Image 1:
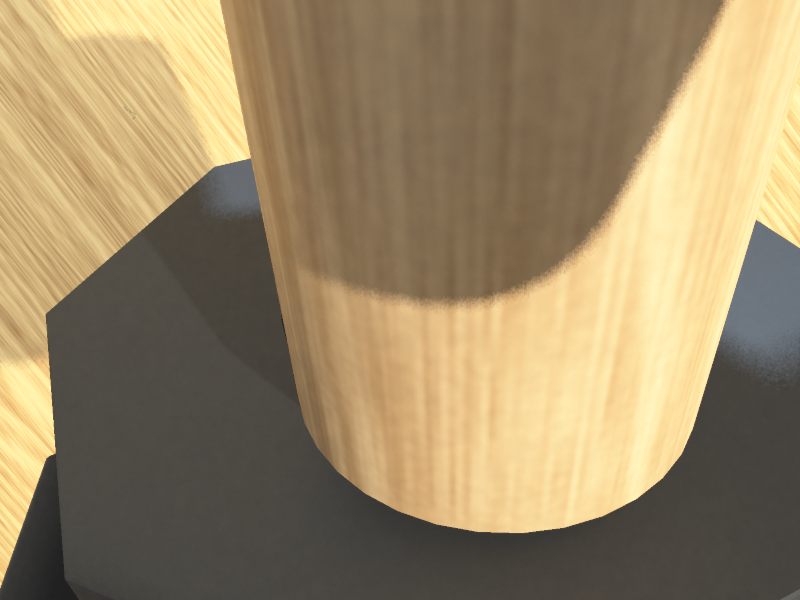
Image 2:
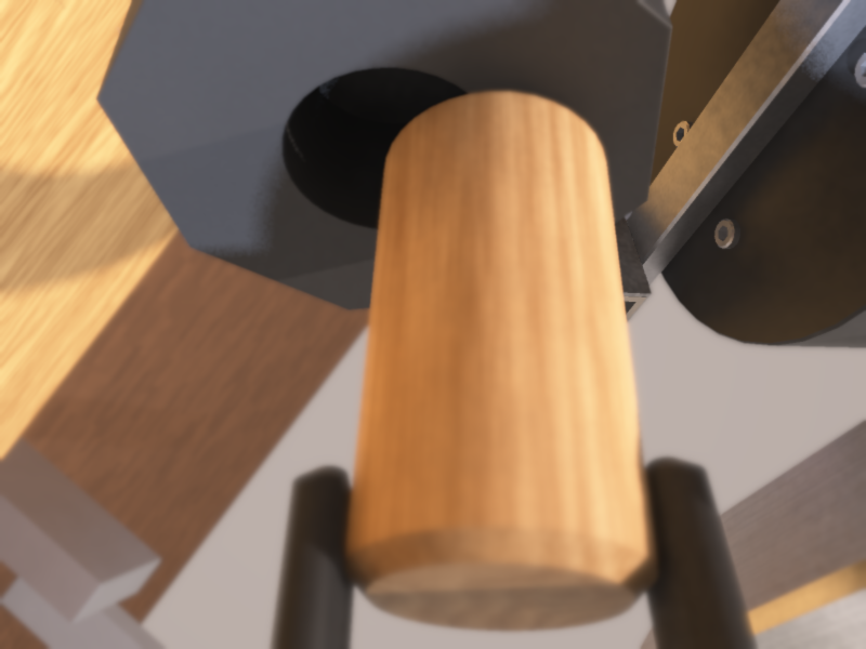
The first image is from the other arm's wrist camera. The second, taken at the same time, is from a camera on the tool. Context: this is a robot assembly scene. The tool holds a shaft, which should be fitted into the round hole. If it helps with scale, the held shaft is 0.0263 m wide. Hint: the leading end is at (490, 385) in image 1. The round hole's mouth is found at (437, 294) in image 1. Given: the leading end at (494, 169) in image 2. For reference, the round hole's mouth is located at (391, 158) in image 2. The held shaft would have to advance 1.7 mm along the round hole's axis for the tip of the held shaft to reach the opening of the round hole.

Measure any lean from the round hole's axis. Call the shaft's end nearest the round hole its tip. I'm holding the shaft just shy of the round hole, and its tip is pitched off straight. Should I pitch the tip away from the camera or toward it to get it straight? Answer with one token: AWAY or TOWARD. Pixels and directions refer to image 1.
AWAY
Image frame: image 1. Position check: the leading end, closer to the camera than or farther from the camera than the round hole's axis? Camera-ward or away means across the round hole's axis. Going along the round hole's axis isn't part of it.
closer
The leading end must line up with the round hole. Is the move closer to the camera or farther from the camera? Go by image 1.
farther
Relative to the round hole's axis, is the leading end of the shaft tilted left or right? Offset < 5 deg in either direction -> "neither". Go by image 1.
neither
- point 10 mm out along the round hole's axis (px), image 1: (437, 193)
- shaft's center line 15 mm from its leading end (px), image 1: (497, 196)
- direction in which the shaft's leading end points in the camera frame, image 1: [0.05, 0.79, 0.61]
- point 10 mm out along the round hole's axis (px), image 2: (390, 219)
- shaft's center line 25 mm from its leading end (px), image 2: (495, 342)
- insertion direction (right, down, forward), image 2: [-0.01, -0.83, 0.56]
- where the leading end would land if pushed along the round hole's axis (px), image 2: (493, 159)
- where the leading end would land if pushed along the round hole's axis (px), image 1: (488, 401)
